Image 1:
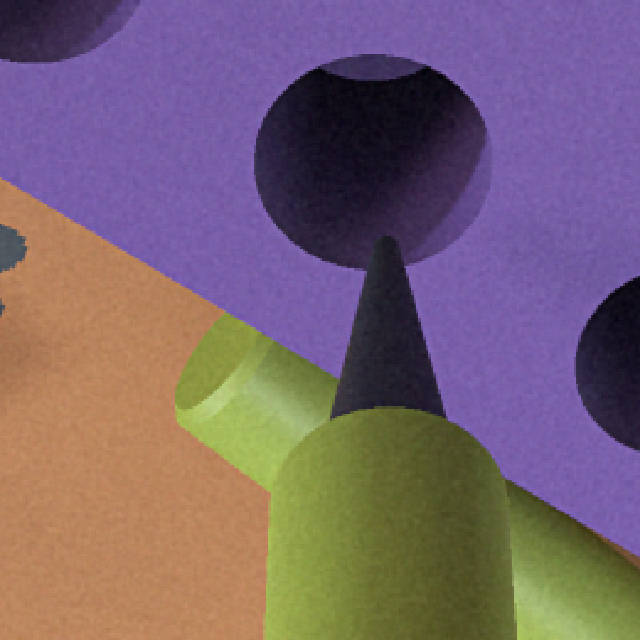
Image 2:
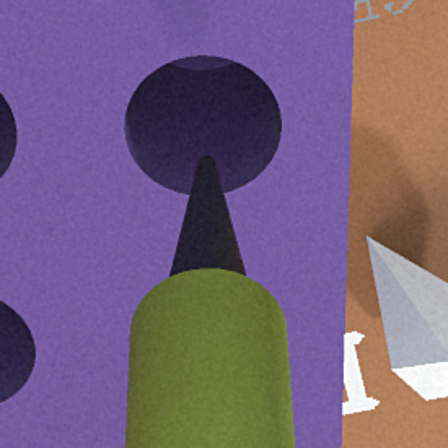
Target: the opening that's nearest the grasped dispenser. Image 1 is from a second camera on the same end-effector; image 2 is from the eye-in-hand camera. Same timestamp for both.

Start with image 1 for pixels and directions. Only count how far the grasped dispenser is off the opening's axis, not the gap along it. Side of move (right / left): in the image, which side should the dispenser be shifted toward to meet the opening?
Left
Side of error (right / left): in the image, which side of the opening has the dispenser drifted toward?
Right
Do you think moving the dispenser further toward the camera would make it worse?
No
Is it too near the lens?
No
